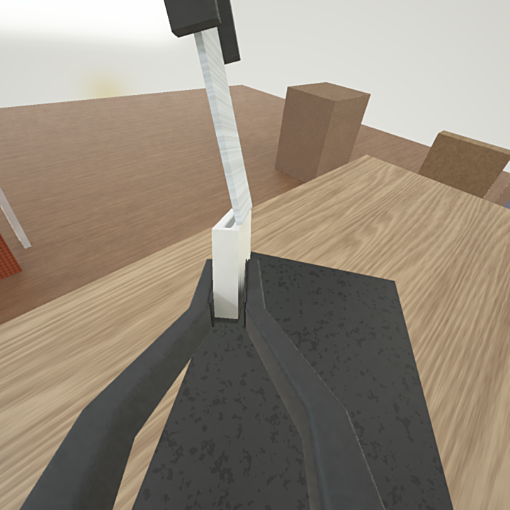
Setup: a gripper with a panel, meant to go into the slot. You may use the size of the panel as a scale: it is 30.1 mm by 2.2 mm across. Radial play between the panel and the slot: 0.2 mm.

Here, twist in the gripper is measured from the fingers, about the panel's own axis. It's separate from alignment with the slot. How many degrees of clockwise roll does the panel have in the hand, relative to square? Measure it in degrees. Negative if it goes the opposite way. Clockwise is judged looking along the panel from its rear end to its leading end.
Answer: 0
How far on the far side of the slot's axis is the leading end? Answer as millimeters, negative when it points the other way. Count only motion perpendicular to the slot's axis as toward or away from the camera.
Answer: -0.9
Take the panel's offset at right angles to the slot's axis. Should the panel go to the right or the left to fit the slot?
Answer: It should go to the left.
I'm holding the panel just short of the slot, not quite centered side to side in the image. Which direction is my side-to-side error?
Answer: Rightward.
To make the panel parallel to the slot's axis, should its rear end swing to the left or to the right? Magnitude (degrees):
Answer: Right, 12 degrees
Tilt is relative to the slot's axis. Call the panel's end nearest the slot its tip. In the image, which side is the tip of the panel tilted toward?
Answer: Right
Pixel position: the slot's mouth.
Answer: [234, 218]
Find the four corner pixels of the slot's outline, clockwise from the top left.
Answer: [237, 210], [243, 210], [230, 227], [223, 227]
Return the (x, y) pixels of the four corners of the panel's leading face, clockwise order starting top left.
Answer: [247, 207], [252, 206], [242, 224], [236, 225]
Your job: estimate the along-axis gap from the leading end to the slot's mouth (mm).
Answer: 1.4 mm
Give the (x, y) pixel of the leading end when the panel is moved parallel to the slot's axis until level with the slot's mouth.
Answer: [245, 218]
